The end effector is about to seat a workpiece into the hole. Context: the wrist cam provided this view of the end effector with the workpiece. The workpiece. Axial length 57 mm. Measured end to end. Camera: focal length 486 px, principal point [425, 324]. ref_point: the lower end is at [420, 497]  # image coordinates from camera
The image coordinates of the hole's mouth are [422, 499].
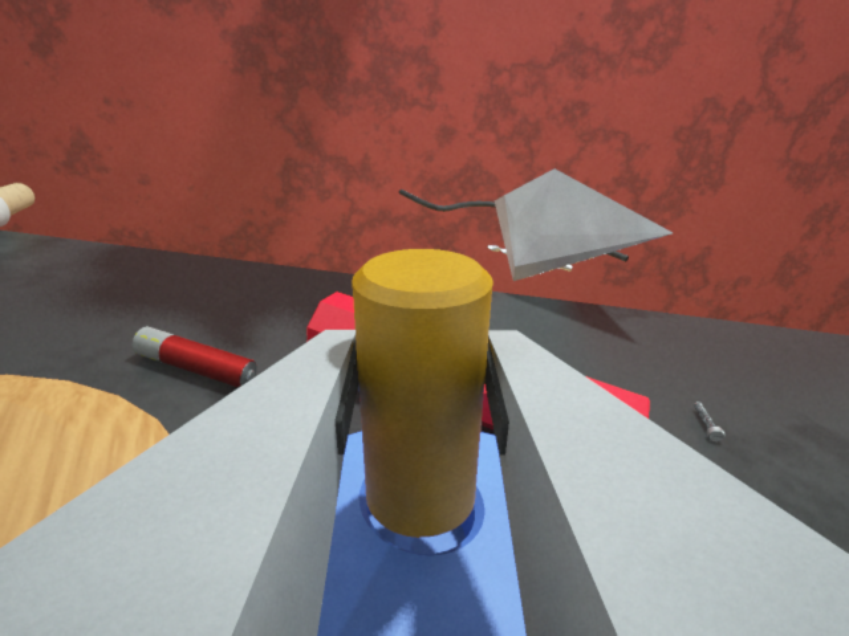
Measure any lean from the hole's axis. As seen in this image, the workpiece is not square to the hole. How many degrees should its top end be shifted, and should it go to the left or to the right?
8.1 degrees, to the right
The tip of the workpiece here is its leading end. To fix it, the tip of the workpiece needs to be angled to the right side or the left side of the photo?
It needs to be angled to the left side.
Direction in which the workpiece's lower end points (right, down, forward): [-0.01, 0.89, 0.46]
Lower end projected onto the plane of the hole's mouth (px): [418, 508]
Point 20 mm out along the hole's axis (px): [435, 436]
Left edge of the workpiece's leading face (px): [376, 491]
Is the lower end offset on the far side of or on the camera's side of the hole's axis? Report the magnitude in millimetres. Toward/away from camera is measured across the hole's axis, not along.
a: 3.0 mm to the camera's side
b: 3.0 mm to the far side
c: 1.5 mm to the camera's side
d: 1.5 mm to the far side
a
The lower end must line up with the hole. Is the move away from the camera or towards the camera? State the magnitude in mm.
Away, 3.0 mm
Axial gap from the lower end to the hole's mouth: 3.7 mm
